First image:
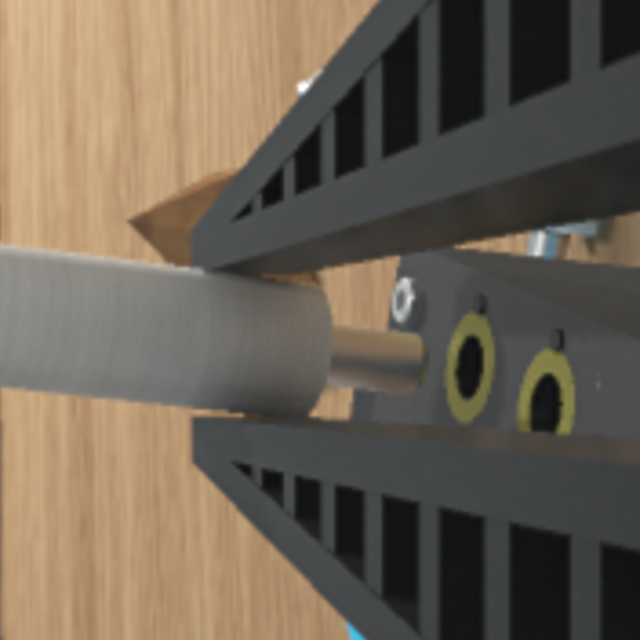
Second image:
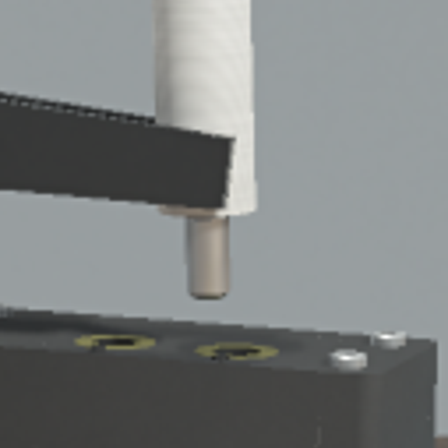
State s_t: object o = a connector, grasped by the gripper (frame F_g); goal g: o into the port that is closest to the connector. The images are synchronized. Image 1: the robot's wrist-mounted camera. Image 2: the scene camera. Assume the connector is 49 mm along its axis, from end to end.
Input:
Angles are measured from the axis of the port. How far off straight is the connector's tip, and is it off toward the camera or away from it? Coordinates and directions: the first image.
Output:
2°, away from the camera

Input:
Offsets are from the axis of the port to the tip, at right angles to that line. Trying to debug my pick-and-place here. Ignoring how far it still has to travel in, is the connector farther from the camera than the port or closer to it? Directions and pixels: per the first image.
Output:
Closer

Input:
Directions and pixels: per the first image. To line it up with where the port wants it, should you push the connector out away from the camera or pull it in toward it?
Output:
Push out

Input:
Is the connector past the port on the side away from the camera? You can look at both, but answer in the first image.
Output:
No
